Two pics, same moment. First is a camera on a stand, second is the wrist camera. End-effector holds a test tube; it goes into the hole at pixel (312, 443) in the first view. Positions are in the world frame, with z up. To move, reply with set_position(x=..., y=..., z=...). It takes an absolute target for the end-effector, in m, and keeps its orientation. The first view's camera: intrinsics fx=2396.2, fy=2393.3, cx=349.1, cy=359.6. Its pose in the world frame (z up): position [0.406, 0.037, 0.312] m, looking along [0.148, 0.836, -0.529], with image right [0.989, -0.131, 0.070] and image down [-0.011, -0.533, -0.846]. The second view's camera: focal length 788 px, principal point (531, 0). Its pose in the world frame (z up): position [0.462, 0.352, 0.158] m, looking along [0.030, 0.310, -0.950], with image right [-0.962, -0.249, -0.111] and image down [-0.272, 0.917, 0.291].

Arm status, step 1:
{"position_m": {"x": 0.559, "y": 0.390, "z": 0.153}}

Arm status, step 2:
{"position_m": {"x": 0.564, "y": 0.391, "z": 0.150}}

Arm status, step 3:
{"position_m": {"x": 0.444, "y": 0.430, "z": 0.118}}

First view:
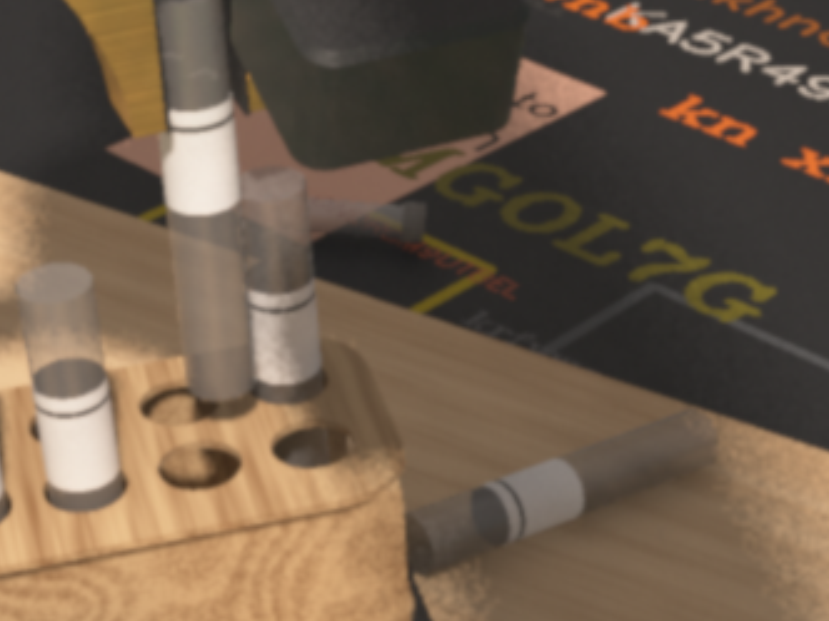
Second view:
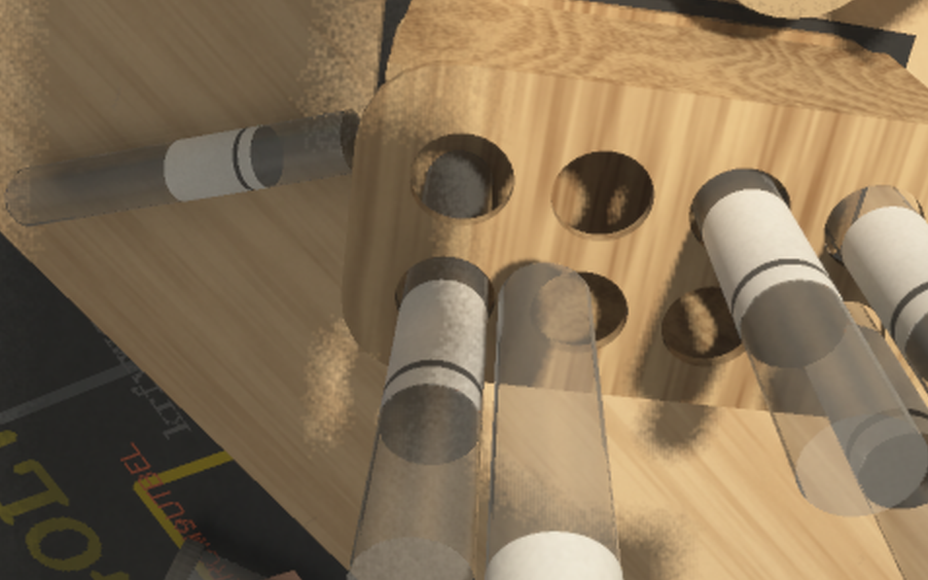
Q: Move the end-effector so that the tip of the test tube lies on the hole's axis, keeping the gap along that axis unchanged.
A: set_position(x=0.460, y=0.419, z=0.120)
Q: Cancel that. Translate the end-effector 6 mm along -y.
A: set_position(x=0.444, y=0.424, z=0.118)
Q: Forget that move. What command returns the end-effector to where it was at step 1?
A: set_position(x=0.559, y=0.390, z=0.153)
